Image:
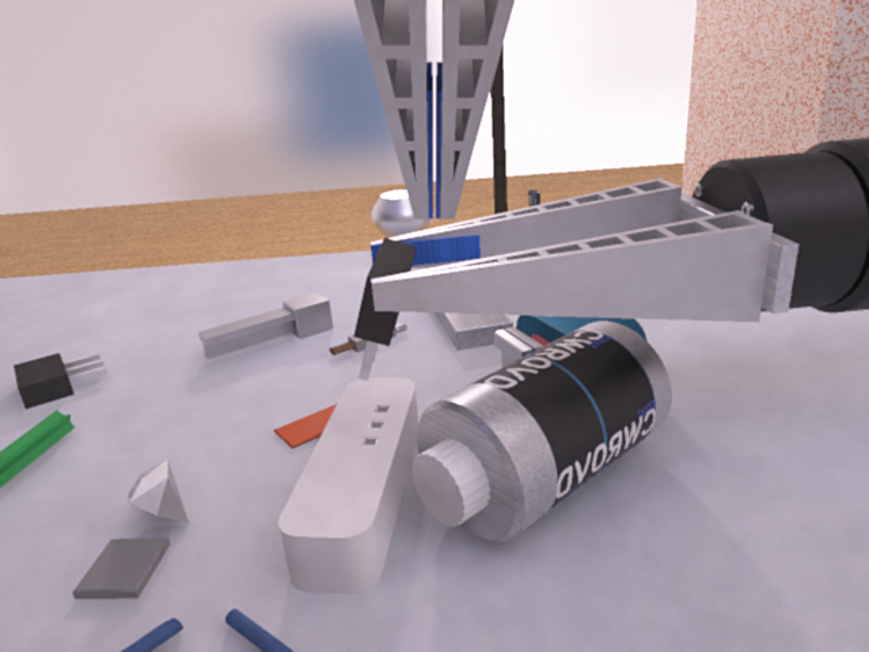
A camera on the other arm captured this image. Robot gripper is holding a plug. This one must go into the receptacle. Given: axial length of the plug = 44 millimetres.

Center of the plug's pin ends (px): [369, 360]
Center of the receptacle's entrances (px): [376, 423]
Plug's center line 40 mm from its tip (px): [391, 269]
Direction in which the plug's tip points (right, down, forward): [-0.25, 0.84, 0.48]
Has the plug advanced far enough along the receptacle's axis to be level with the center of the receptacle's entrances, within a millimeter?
No
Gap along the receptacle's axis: 30.7 mm
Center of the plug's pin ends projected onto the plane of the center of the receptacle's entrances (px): [377, 427]
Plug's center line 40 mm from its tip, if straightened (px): [357, 262]
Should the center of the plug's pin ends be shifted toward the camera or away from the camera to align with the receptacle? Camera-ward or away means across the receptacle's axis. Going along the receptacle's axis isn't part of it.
Away
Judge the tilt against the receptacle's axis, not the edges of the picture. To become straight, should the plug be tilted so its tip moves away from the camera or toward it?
It should be tilted so its tip moves toward the camera.
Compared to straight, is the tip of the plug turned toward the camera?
No
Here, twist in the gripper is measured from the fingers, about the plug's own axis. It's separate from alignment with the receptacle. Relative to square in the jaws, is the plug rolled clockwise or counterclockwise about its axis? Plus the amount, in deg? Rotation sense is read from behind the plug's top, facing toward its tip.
Clockwise, 9°
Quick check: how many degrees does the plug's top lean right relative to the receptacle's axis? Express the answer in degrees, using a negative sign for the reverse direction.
17
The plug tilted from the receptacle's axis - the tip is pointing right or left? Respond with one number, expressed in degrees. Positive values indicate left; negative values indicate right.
17
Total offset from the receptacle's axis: 3.3 mm
